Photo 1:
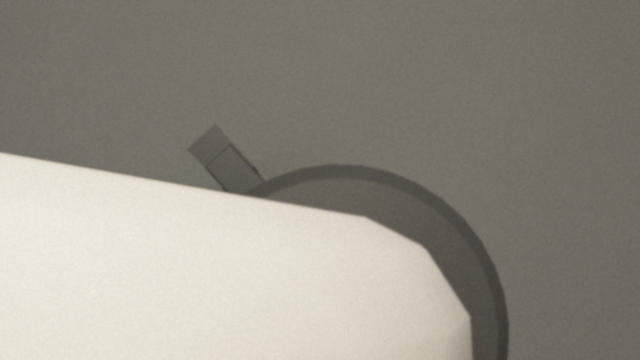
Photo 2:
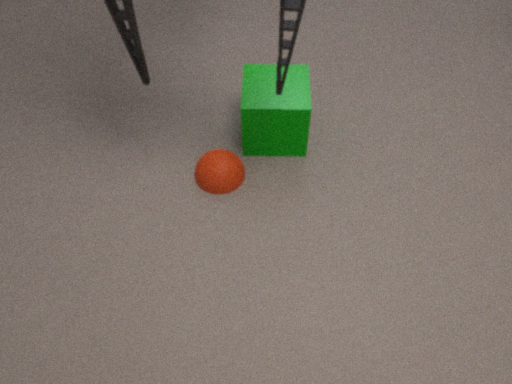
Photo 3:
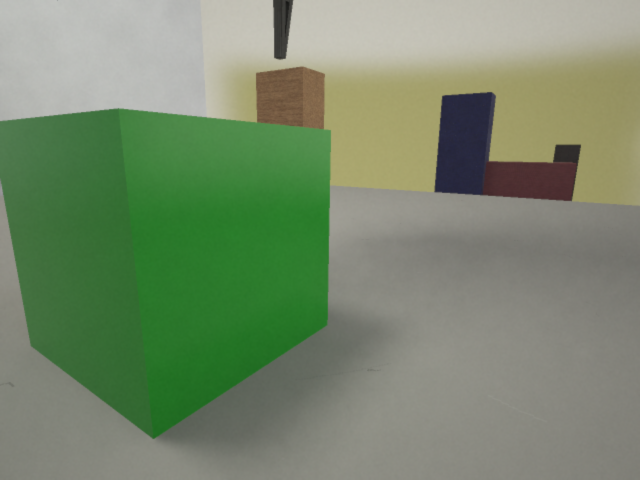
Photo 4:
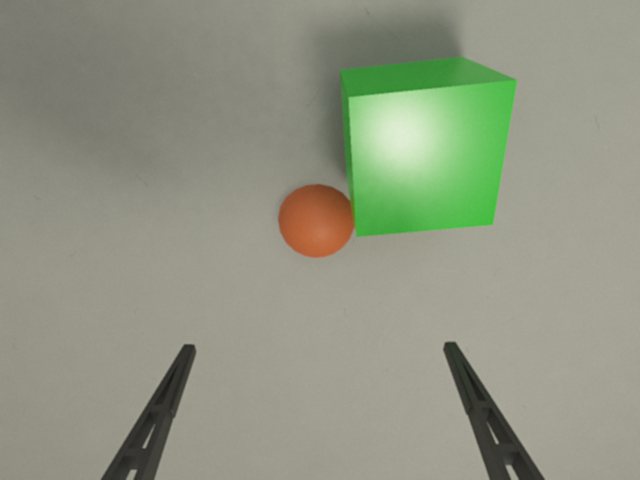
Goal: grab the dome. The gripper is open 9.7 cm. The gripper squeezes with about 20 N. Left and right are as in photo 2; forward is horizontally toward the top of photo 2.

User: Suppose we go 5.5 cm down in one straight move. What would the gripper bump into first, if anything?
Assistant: Nothing
